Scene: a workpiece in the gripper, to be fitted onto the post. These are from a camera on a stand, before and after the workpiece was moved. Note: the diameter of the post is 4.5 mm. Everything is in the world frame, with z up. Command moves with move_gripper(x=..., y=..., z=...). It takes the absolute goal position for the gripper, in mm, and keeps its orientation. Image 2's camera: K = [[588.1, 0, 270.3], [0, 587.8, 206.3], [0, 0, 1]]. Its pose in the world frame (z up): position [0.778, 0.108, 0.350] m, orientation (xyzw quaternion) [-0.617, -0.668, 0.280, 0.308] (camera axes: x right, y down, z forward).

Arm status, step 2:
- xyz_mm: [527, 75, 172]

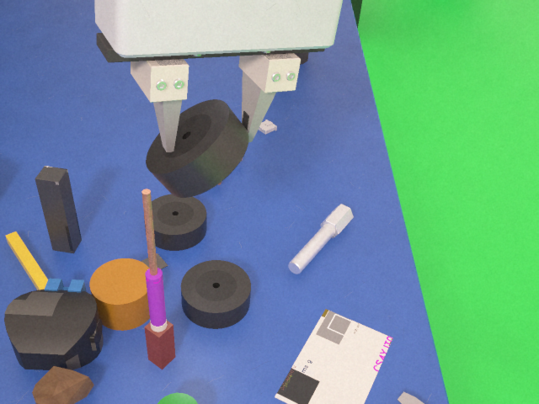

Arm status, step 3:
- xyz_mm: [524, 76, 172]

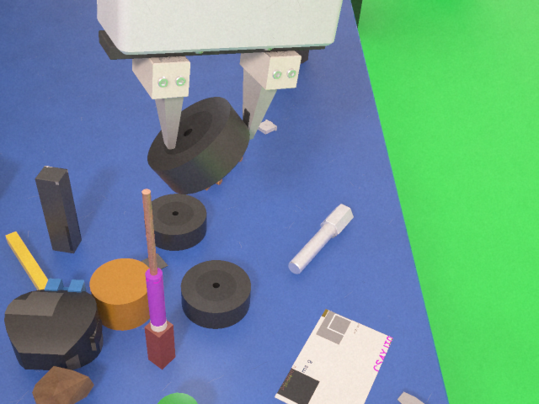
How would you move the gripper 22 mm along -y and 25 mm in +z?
move_gripper(x=524, y=54, z=197)
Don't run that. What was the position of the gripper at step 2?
[527, 75, 172]
